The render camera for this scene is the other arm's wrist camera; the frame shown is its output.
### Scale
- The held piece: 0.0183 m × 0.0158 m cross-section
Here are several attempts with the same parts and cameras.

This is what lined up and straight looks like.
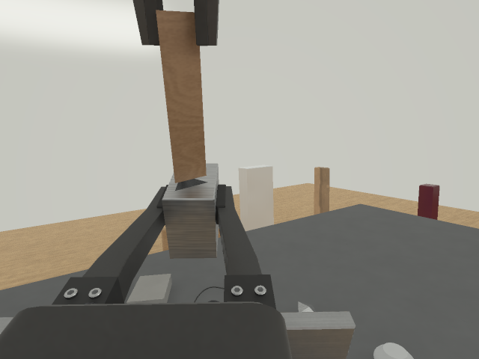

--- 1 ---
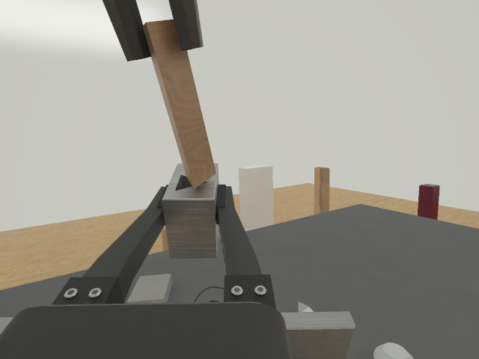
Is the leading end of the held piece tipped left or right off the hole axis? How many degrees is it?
10 degrees right
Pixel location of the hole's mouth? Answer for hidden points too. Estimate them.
(188, 182)
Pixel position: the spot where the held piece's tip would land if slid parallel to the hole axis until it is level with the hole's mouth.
(199, 181)
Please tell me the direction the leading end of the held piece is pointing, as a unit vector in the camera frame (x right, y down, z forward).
[0.17, 0.87, 0.46]
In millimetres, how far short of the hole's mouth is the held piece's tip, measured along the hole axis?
2 mm

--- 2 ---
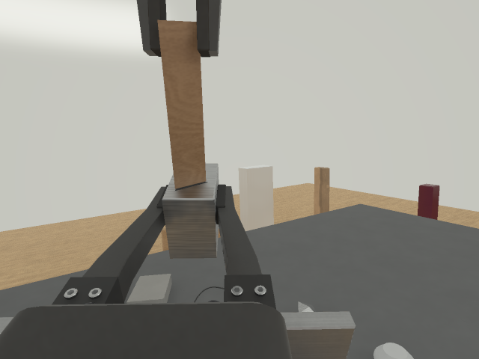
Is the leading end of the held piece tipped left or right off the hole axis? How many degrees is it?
0 degrees
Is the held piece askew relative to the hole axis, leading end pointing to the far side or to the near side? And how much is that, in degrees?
0 degrees
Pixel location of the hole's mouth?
(188, 182)
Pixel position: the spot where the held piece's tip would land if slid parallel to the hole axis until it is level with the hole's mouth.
(187, 182)
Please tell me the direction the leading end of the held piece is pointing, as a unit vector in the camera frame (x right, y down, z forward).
[-0.01, 0.89, 0.45]
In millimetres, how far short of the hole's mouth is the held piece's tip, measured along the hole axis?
1 mm

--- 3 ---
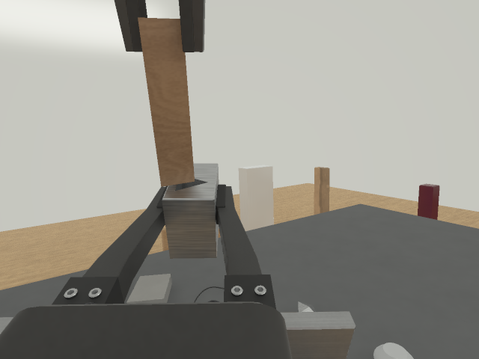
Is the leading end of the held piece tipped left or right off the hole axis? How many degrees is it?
0 degrees
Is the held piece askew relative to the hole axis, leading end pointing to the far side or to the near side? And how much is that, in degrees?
0 degrees
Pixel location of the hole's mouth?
(188, 182)
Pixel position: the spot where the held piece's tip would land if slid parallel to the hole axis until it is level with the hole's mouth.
(176, 182)
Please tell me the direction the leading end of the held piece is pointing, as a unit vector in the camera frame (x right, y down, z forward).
[-0.01, 0.89, 0.46]
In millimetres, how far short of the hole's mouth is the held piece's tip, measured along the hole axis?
2 mm

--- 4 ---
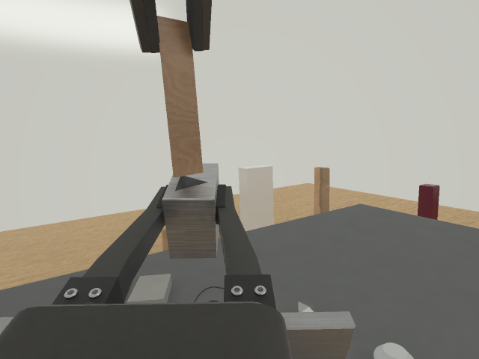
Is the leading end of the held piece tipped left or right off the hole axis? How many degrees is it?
0 degrees
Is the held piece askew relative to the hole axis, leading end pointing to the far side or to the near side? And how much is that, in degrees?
17 degrees to the near side
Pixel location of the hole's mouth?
(188, 182)
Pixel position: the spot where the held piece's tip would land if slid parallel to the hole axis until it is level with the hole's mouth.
(185, 181)
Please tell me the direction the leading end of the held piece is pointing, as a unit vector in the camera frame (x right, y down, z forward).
[0.06, 0.98, 0.19]
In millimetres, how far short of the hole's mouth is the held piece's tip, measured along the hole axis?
5 mm

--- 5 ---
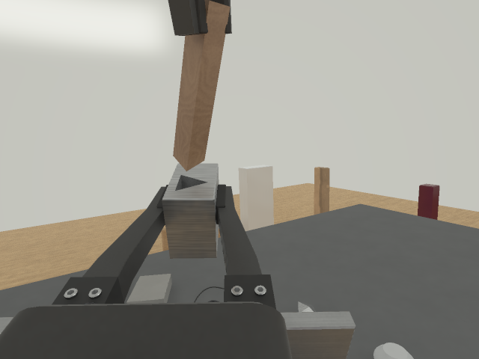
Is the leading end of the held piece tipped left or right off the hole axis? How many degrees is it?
11 degrees left
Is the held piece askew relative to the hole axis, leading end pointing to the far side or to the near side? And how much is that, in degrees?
5 degrees to the far side
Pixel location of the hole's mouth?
(188, 182)
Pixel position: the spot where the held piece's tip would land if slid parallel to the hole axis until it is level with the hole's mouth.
(189, 178)
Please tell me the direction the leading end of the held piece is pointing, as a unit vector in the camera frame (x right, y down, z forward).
[-0.21, 0.84, 0.49]
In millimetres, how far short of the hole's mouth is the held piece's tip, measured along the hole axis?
10 mm

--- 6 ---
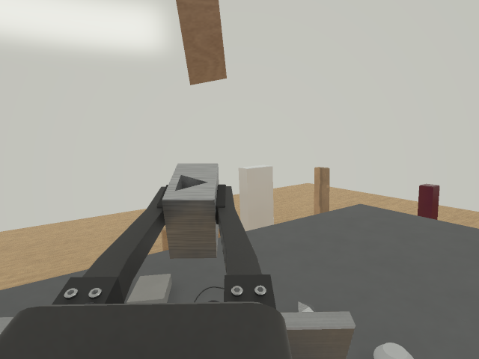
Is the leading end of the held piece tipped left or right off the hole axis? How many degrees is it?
6 degrees right
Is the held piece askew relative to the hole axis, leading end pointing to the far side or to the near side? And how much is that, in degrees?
1 degree to the far side
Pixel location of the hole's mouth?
(188, 182)
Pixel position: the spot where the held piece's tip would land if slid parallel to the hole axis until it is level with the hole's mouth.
(209, 186)
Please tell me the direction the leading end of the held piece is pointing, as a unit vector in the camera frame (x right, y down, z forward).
[0.09, 0.87, 0.48]
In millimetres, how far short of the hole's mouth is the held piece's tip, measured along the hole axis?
55 mm

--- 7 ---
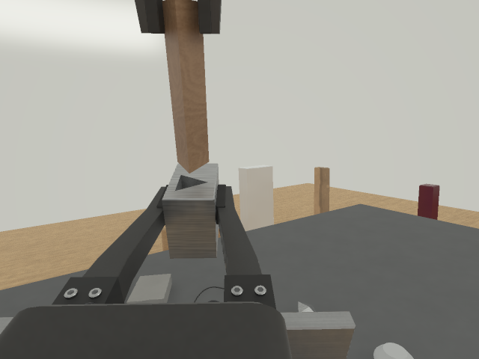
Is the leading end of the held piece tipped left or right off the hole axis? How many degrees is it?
0 degrees
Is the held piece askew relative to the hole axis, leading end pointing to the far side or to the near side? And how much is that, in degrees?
0 degrees
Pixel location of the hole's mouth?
(188, 182)
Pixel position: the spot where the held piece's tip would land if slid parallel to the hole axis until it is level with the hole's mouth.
(193, 179)
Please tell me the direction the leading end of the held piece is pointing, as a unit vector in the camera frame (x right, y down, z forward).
[-0.01, 0.89, 0.46]
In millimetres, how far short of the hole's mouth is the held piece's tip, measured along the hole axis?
9 mm
